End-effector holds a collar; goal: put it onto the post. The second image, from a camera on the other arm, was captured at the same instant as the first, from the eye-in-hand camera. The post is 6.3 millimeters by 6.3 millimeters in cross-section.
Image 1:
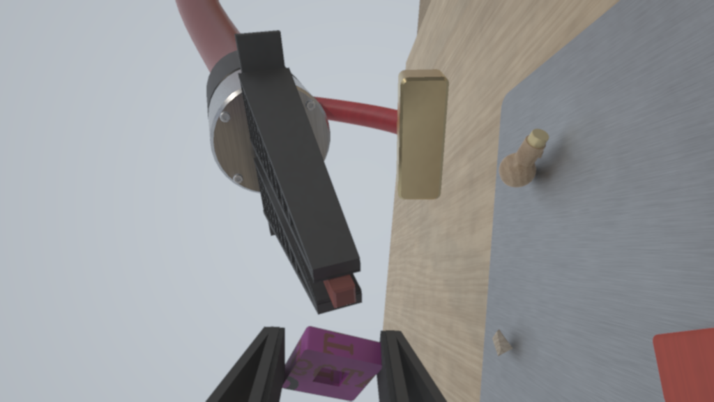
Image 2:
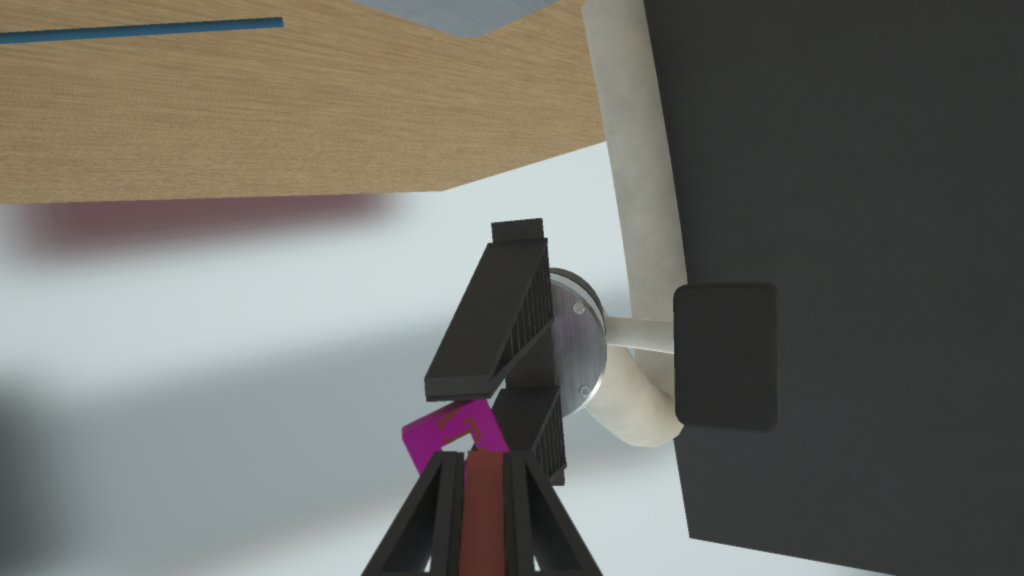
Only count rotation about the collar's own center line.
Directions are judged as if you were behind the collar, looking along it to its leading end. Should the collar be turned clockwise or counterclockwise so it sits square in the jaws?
Counterclockwise

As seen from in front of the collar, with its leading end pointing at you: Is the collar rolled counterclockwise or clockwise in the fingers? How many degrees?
19.0° counterclockwise

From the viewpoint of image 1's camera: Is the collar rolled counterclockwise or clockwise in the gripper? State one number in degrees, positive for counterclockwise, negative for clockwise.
-19.0
